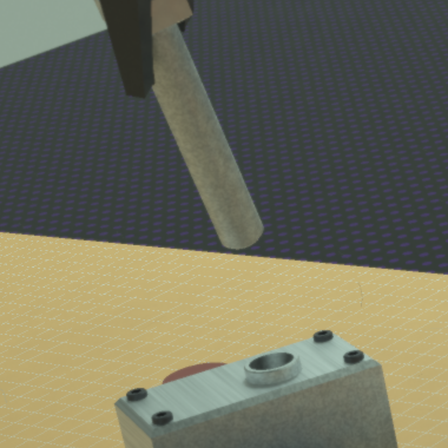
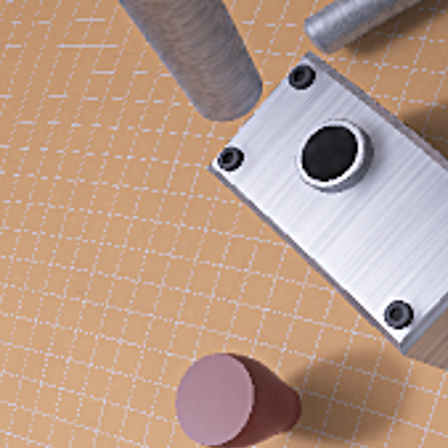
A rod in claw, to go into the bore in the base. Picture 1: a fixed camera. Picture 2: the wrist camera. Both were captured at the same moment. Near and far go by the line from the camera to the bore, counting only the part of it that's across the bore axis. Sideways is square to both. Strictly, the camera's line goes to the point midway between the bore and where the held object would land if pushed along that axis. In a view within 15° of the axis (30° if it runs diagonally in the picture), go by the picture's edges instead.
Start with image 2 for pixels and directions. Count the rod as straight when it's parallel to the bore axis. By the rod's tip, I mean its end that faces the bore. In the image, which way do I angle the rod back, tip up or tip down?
Tip up
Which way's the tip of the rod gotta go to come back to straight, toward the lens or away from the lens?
Toward
